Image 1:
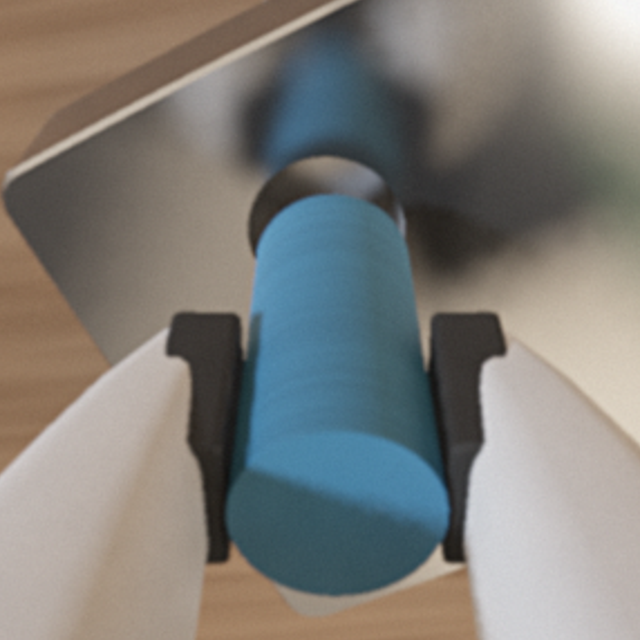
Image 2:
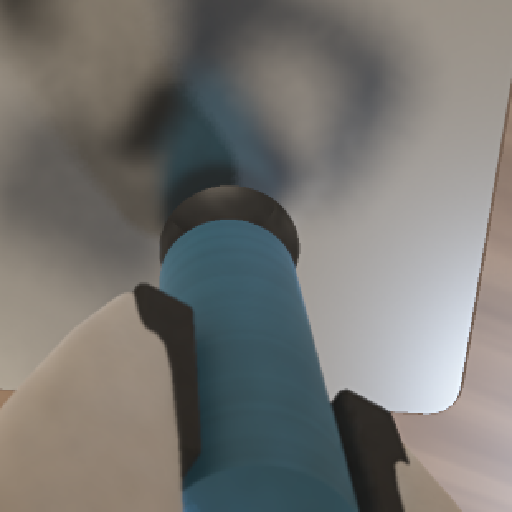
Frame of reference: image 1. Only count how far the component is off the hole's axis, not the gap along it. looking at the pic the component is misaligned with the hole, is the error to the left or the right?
to the right
